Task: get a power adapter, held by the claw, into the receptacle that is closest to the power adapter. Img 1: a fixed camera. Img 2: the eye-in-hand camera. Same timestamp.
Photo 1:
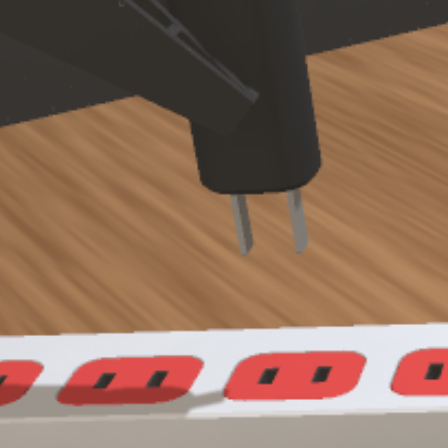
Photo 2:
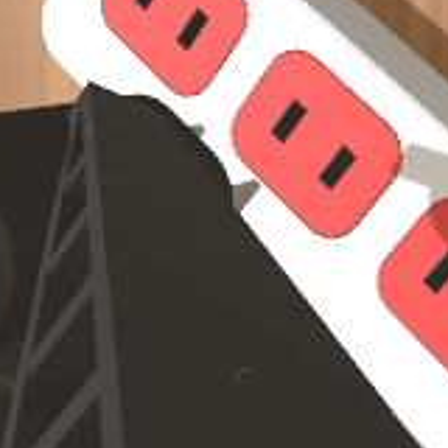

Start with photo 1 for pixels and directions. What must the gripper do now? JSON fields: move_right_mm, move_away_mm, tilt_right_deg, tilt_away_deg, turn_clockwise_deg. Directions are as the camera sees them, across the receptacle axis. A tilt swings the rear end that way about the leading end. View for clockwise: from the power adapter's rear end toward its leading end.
{"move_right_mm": -0.2, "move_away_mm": 0.1, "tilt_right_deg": 0, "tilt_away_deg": 0, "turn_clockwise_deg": 0}

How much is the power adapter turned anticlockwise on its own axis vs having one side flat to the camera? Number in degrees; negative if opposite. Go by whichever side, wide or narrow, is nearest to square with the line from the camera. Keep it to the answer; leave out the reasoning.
-16

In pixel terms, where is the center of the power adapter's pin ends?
(275, 250)

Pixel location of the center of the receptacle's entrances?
(294, 375)

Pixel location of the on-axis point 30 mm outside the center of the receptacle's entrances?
(275, 255)

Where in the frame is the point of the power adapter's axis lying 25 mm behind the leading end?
(256, 143)

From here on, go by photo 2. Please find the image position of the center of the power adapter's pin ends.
(220, 168)

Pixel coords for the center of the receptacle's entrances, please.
(312, 144)

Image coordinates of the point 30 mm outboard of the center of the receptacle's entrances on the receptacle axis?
(226, 168)

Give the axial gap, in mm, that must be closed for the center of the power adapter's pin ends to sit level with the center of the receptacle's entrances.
31.4 mm

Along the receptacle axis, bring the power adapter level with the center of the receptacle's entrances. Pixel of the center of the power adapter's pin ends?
(312, 143)

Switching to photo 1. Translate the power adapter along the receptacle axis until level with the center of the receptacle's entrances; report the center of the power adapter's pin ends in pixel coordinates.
(295, 375)

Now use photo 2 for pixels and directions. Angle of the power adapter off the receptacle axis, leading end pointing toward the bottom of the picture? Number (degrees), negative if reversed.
0

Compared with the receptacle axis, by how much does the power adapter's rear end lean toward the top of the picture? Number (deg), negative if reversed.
0

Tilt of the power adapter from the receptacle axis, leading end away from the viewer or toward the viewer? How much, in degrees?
0 degrees
